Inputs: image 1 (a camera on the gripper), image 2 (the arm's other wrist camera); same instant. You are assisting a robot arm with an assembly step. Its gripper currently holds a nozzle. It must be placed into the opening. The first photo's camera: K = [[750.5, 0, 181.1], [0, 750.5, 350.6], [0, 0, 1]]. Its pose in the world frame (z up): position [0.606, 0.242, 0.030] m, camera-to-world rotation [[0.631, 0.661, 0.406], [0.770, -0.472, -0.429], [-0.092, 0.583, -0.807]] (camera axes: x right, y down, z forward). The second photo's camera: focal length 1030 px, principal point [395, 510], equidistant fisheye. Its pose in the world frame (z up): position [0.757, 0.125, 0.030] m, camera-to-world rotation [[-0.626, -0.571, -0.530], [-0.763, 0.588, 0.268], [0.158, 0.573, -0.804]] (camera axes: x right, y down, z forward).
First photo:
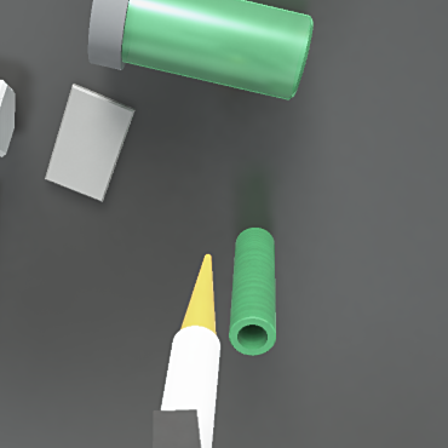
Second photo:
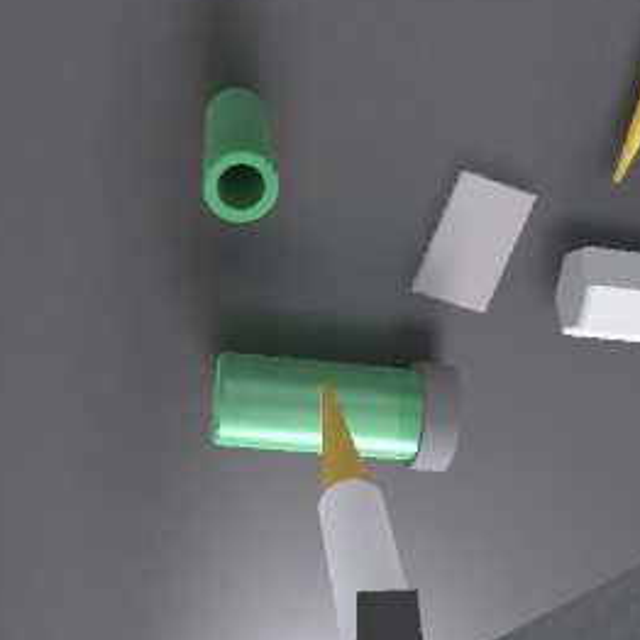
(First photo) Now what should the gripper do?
Shift the nozzle 14.2 mm right and 36.0 mm farther from the camera. Then guide it straight in.
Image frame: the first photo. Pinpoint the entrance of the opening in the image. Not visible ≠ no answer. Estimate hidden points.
[252, 337]
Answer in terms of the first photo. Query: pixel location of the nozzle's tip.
[208, 257]
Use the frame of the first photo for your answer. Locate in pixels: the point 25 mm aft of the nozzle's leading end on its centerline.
[201, 308]
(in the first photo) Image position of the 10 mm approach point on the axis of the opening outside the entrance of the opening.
[251, 356]
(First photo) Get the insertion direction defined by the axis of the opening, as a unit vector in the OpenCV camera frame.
[0.09, -0.58, 0.81]
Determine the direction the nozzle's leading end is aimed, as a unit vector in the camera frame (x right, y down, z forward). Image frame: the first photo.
[0.09, -0.58, 0.81]
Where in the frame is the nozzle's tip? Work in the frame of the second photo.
[325, 386]
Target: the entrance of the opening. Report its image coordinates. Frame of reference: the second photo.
[241, 187]
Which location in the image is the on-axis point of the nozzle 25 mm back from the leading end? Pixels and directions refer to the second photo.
[340, 455]
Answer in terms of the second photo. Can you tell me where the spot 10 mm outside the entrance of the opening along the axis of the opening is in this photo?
[242, 203]
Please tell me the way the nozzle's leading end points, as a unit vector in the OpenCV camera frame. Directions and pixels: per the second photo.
[-0.16, -0.57, 0.80]
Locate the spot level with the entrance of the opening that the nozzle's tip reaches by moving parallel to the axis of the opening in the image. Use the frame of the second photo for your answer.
[317, 349]
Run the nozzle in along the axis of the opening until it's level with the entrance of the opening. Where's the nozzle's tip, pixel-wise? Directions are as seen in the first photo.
[211, 229]
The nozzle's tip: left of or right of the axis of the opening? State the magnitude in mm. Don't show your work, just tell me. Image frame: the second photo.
9.8 mm right
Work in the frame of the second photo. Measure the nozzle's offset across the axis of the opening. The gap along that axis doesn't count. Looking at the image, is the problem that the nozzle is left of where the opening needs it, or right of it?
It's right of it.
